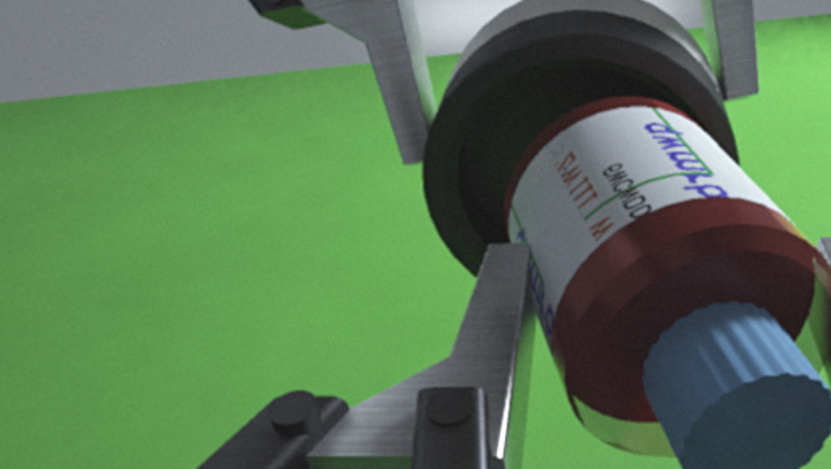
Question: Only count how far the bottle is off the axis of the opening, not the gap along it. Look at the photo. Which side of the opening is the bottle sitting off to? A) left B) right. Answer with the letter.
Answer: B
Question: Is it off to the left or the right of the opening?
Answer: right
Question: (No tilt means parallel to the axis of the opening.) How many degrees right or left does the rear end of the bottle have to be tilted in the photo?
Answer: 16° left.
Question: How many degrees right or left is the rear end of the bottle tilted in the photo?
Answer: 16° right.
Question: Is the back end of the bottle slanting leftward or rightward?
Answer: It slants rightward.
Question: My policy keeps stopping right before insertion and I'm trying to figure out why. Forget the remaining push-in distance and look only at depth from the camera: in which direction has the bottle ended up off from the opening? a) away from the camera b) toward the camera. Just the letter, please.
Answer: b
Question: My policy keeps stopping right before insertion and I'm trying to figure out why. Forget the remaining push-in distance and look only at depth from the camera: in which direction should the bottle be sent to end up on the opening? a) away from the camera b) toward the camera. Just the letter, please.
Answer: a
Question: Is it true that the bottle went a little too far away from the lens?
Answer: No
